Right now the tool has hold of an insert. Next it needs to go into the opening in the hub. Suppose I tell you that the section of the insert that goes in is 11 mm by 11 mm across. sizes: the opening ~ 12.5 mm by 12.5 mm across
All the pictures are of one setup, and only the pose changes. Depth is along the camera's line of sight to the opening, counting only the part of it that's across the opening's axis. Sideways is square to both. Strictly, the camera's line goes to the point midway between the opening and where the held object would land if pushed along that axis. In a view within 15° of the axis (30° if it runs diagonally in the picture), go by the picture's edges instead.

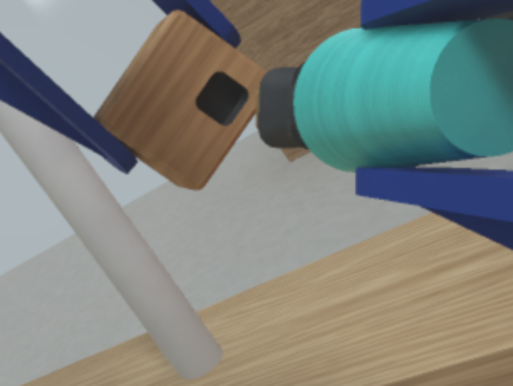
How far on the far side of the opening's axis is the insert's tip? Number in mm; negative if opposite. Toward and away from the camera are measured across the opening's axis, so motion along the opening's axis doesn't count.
6
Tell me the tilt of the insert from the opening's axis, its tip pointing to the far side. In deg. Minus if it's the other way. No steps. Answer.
0

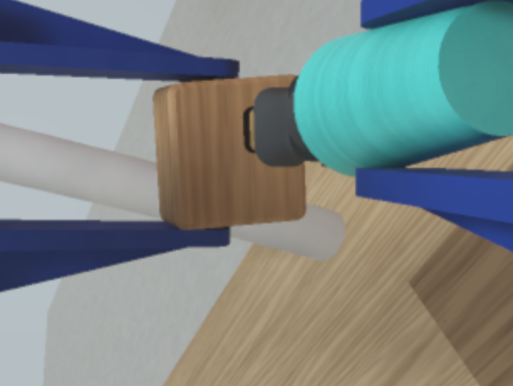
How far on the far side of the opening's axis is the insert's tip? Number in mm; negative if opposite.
-3
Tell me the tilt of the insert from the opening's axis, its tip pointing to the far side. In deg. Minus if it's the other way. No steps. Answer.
-1

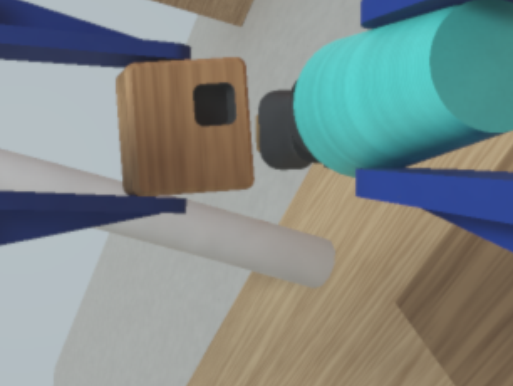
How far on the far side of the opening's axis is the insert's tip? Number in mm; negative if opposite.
3

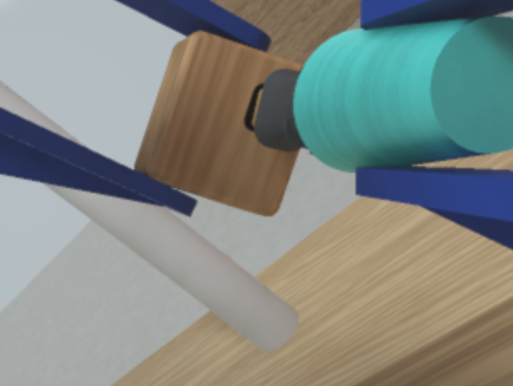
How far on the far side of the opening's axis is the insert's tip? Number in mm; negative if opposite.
0
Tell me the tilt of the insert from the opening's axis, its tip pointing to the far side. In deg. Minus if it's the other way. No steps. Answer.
0

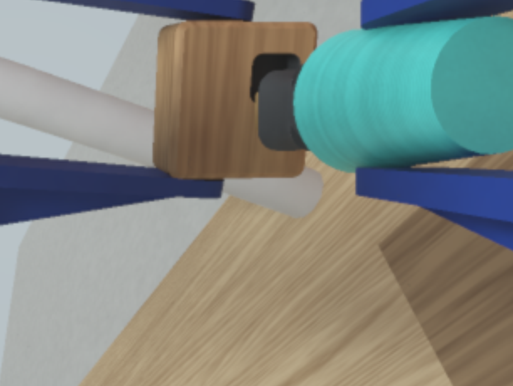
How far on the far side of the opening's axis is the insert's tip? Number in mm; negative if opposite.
1
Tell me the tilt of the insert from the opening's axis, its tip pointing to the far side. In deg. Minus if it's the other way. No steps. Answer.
3

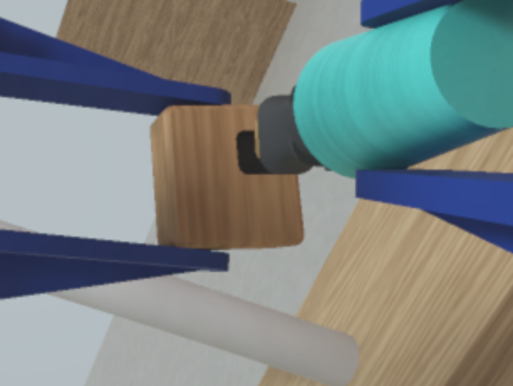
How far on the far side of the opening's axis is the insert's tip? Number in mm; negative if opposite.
-2
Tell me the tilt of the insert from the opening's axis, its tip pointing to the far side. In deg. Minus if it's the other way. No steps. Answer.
2

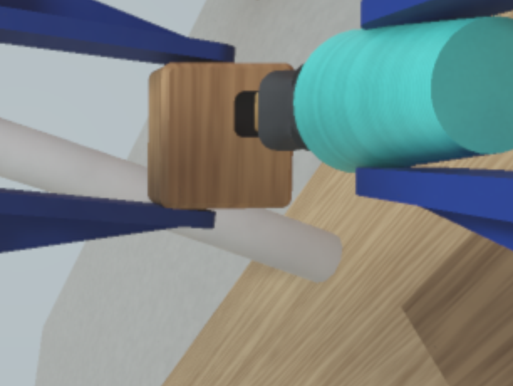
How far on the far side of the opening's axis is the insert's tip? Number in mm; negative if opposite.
0
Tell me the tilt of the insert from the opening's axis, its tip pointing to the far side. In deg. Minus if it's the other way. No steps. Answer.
0

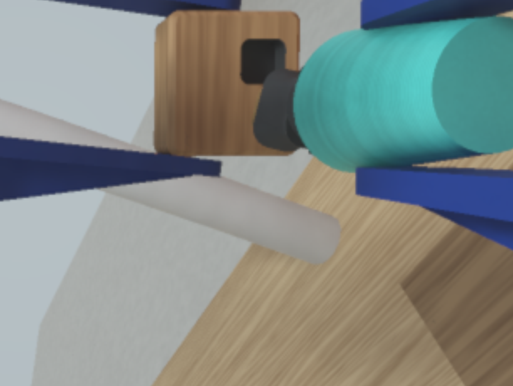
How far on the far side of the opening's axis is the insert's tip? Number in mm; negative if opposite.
-6
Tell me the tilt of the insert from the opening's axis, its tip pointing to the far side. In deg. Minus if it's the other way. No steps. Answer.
0
